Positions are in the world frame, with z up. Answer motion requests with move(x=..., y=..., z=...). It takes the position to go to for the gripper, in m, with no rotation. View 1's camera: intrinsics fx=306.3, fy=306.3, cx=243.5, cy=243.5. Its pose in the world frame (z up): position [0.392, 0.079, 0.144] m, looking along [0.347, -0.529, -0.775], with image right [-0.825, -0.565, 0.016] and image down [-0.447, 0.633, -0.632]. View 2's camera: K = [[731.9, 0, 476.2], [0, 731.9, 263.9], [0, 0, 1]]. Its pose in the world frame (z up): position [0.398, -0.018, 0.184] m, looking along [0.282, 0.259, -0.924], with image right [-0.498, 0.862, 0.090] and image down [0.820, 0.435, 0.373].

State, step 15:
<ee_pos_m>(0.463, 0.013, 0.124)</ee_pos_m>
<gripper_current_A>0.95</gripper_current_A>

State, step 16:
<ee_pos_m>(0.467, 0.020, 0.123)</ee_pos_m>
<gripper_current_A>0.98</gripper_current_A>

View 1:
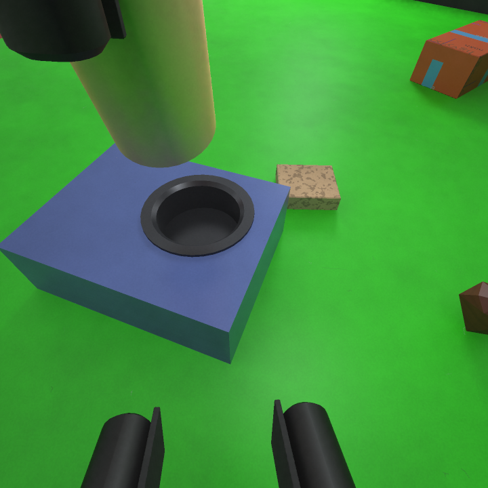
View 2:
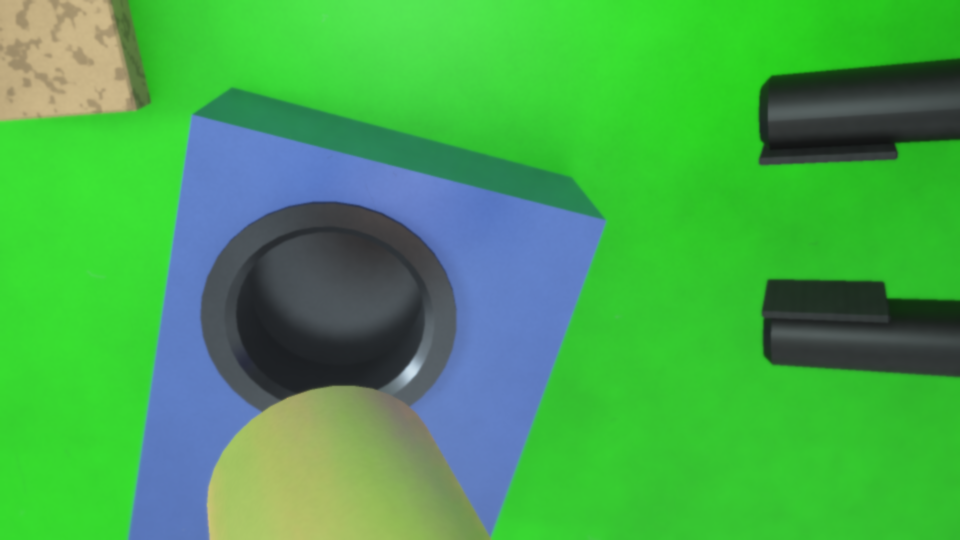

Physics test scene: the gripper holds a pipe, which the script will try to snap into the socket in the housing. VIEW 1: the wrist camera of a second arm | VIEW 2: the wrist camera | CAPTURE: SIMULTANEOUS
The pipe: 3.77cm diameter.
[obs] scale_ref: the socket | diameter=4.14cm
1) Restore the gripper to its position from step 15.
move(x=0.463, y=0.013, z=0.124)
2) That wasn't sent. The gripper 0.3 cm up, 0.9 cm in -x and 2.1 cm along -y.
move(x=0.458, y=-0.001, z=0.126)
